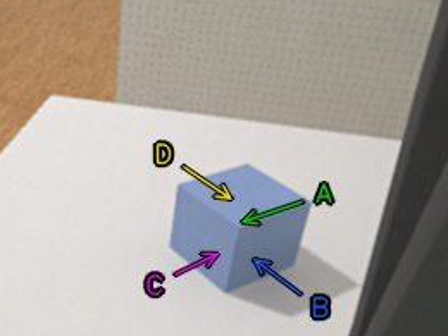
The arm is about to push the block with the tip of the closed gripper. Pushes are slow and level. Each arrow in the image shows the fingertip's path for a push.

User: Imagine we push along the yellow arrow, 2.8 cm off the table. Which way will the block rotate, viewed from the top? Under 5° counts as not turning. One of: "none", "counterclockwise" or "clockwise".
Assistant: clockwise
